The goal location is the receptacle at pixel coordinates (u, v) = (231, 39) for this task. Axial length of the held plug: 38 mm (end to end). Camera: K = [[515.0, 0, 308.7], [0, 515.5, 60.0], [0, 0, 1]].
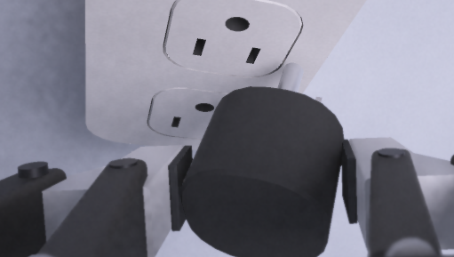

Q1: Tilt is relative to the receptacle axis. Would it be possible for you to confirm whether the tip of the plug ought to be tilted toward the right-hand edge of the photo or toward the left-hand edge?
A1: It ought to be tilted toward the left-hand edge.
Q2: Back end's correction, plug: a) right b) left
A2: a
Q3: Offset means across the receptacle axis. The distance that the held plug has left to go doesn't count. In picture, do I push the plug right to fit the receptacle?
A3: No
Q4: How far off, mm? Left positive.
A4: -14.8 mm
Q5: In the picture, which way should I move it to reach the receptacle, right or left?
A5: left
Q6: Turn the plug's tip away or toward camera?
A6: toward
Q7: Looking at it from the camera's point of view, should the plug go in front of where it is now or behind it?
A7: front
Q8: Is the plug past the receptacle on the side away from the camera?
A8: Yes
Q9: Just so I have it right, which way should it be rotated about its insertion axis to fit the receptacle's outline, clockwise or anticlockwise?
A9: Clockwise
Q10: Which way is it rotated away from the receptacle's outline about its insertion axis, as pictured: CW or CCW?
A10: CCW
